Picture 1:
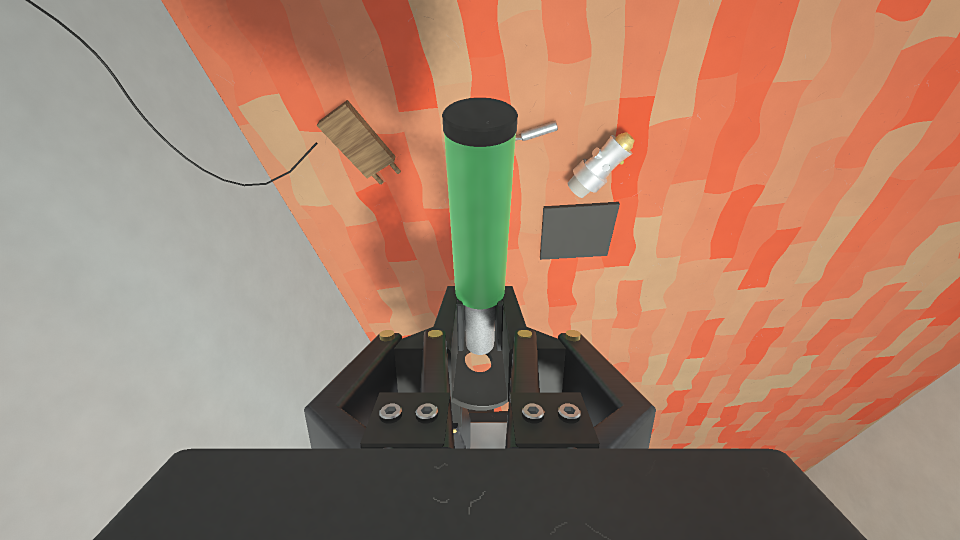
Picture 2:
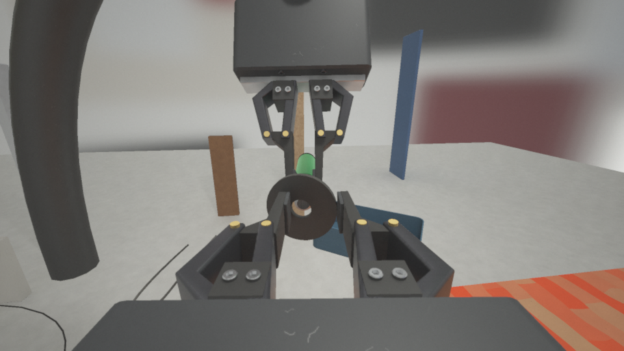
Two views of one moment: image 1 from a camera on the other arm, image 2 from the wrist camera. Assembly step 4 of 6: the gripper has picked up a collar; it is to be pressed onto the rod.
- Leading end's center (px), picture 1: [478, 359]
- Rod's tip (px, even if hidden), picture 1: [480, 344]
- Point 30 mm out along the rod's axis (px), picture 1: [480, 375]
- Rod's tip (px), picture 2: [303, 203]
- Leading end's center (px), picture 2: [302, 206]
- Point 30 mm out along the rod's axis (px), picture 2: [301, 224]
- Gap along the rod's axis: 9.5 mm
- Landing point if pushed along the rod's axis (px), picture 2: [302, 200]
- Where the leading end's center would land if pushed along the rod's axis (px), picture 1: [478, 348]
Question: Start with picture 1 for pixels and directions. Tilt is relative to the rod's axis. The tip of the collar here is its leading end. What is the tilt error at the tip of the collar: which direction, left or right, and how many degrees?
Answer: Right, 10°
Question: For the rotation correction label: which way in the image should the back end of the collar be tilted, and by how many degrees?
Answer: Right, 10°
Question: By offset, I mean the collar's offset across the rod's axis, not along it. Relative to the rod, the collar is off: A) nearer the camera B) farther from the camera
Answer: A
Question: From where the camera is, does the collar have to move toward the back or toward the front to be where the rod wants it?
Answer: back
